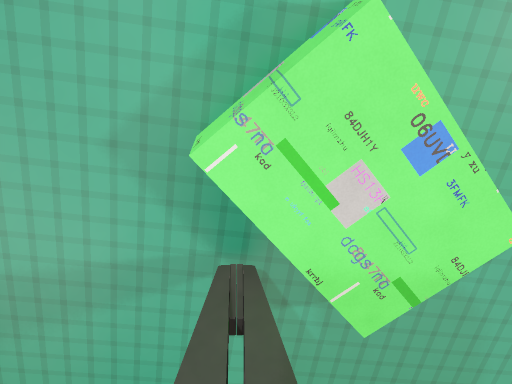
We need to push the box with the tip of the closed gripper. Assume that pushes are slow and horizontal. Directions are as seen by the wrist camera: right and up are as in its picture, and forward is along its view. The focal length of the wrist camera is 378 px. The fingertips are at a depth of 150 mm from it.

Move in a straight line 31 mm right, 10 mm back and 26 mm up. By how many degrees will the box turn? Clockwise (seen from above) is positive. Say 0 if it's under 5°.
0

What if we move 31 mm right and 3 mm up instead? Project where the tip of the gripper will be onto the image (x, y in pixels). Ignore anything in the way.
(313, 265)
